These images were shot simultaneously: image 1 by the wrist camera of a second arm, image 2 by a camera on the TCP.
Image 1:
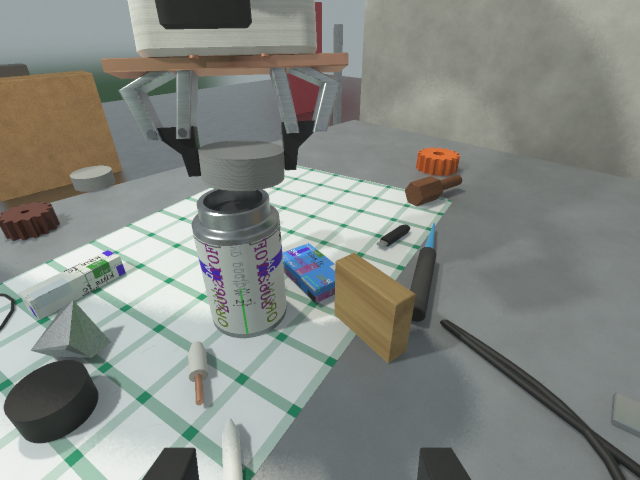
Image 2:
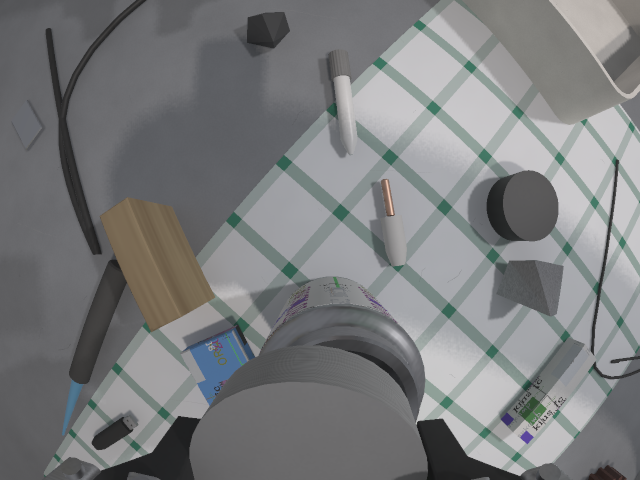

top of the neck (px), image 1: x=233, y=198
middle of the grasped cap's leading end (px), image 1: x=243, y=178
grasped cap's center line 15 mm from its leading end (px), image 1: x=242, y=151
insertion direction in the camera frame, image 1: [0.01, 0.85, 0.53]
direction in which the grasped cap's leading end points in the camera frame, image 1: [-0.04, 0.89, 0.45]
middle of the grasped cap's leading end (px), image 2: x=312, y=434
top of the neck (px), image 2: x=342, y=411
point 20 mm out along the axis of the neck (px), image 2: x=348, y=454
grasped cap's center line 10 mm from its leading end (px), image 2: x=308, y=462
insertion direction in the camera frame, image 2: [0.00, -0.01, 1.00]
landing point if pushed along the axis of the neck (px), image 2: x=313, y=411
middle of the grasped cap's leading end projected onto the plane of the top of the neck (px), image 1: x=246, y=197
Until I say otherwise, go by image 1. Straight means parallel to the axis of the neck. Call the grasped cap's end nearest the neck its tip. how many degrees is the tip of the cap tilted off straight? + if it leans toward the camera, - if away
+4°
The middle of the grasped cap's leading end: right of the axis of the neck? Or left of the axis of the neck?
right
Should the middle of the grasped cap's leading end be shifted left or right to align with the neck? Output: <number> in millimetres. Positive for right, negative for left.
-7.5
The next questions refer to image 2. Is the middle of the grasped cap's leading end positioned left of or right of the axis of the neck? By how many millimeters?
left, 7.5 mm
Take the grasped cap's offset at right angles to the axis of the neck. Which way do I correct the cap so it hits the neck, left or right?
right
